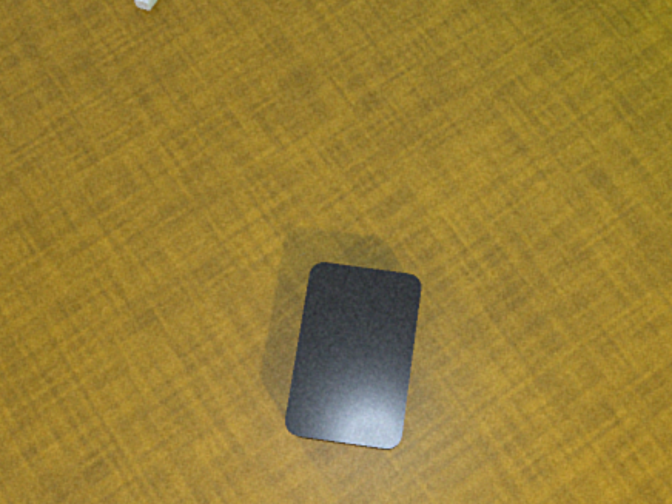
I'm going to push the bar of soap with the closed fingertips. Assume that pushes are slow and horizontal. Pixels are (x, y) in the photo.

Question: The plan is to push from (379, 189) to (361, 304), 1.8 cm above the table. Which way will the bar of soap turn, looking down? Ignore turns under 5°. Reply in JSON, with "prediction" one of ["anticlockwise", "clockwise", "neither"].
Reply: {"prediction": "neither"}
